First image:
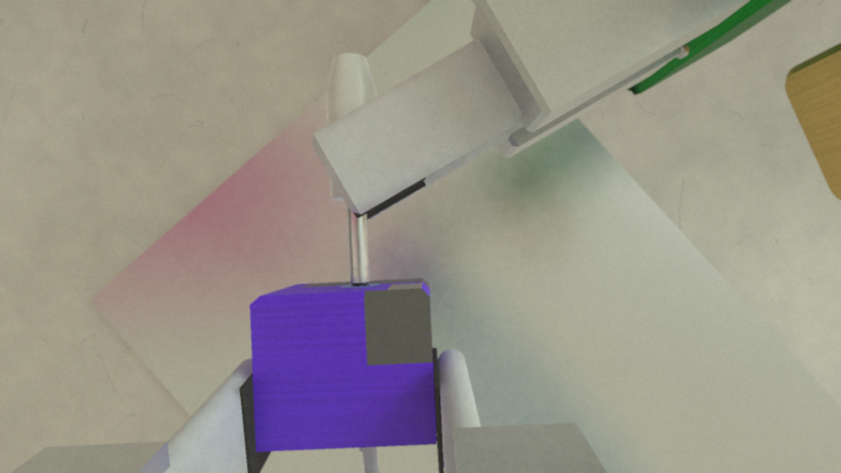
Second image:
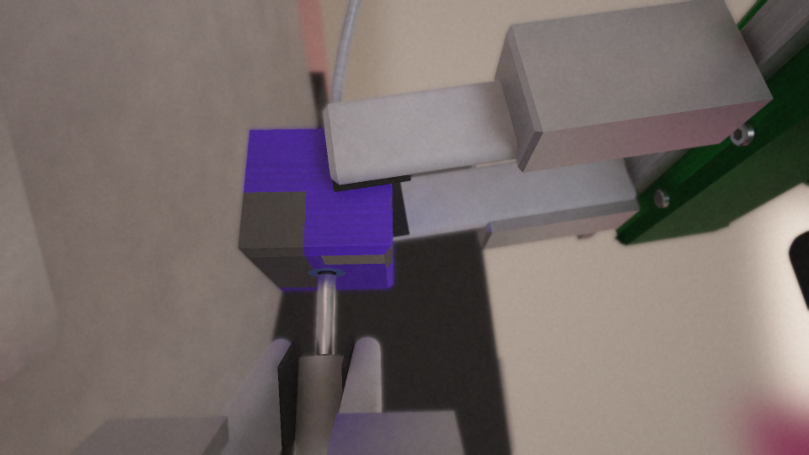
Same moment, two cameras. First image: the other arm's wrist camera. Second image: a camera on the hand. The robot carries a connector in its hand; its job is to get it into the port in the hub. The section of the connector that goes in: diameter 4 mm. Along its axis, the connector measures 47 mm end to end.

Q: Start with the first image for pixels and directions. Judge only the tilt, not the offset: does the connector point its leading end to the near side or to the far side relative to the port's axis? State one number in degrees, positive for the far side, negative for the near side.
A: 0
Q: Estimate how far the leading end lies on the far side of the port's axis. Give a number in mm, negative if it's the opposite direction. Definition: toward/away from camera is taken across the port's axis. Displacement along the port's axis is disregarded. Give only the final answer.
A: 0.0
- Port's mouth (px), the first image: [360, 285]
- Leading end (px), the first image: [360, 284]
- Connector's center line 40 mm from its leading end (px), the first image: [351, 93]
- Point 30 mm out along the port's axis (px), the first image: [353, 142]
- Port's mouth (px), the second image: [327, 272]
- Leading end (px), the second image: [326, 273]
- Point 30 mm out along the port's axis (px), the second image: [322, 419]
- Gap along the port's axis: 0.2 mm
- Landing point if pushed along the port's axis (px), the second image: [326, 272]
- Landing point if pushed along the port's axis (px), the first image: [360, 285]
